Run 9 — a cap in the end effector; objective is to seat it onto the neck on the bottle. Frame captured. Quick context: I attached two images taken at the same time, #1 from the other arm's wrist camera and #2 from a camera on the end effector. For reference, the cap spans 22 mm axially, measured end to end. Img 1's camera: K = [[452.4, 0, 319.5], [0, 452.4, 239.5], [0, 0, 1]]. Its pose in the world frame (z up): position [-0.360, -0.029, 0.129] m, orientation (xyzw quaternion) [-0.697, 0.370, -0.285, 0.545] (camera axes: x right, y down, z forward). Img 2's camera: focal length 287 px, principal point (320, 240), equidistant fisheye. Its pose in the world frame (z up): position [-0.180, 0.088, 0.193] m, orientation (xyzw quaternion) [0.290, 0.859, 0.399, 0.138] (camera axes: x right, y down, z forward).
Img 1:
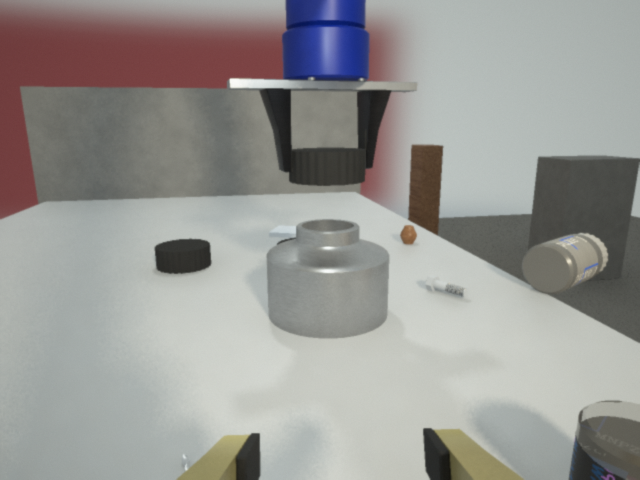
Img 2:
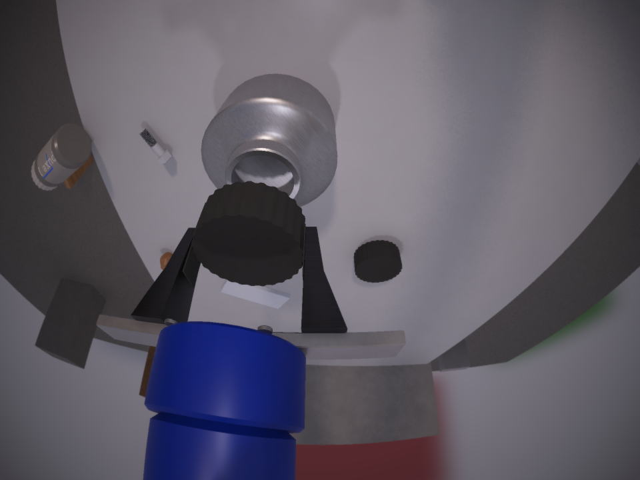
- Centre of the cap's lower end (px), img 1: (327, 180)
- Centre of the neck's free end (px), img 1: (327, 225)
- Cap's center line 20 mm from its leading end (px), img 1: (327, 152)
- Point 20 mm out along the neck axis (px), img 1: (327, 198)
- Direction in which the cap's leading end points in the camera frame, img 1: [0.01, 0.97, 0.25]
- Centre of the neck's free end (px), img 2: (262, 182)
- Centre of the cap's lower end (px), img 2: (253, 222)
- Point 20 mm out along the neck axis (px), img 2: (256, 204)
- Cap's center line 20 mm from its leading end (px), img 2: (247, 252)
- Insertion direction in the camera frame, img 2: [0.01, -0.76, 0.64]
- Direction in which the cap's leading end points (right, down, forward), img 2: [0.00, -0.76, 0.65]
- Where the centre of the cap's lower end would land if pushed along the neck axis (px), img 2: (262, 183)
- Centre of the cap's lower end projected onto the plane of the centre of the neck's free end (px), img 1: (327, 224)
